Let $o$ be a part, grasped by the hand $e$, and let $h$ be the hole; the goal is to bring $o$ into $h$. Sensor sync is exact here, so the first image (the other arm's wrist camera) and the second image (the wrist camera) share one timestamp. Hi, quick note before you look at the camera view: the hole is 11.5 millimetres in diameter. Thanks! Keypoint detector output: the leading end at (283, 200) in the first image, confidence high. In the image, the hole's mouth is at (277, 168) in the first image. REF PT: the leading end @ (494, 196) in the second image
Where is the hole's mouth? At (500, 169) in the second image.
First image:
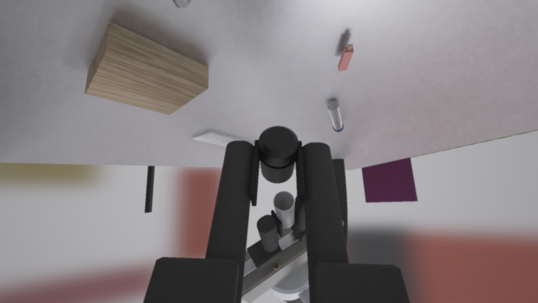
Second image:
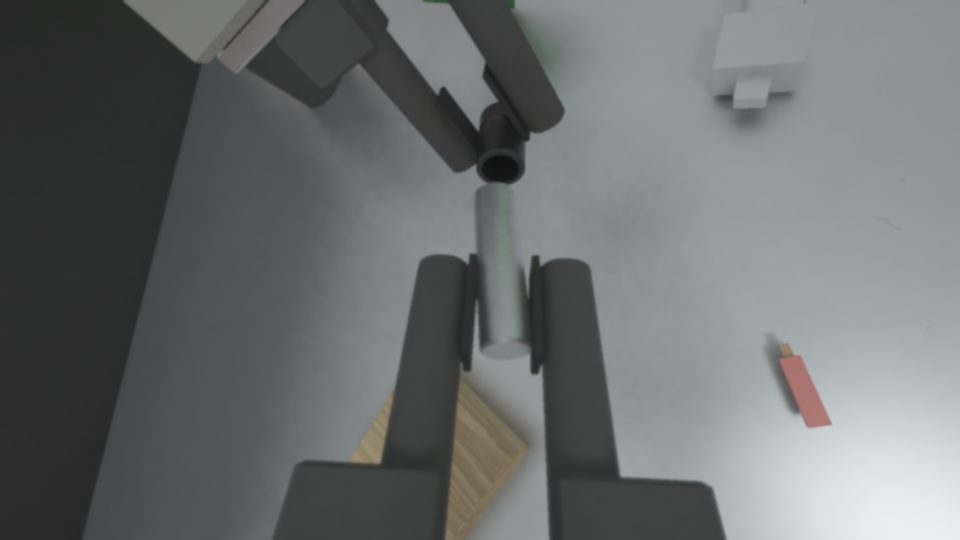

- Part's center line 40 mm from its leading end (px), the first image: (285, 219)
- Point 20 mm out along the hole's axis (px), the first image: (276, 186)
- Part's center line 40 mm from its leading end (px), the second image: (505, 339)
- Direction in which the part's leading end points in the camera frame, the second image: [-0.04, -0.85, 0.52]
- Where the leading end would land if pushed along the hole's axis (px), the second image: (496, 145)
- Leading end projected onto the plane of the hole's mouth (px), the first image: (285, 185)

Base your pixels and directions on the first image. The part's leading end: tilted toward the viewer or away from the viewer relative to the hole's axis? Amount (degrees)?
Toward, 3 degrees

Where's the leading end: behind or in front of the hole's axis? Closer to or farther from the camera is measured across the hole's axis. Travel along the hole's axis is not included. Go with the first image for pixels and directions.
In front

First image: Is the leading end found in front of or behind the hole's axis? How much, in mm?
In front, 7.9 mm

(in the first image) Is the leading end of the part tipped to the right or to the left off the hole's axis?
Left

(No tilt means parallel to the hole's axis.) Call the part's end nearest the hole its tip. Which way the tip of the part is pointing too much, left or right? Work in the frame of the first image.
It points too much to the left.
